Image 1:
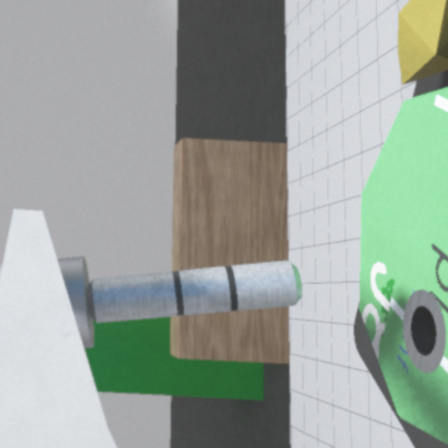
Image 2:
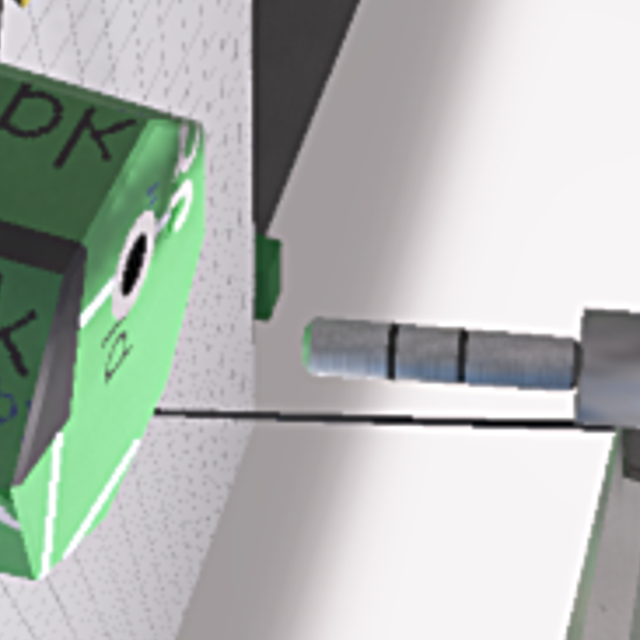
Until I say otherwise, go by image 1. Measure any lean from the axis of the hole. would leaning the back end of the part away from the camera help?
no

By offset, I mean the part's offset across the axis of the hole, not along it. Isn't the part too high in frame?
Yes

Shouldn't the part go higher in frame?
No

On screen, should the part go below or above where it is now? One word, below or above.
below

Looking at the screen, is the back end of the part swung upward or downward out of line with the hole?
downward

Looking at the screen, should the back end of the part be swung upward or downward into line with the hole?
upward

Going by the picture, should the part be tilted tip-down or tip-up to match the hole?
tip-down
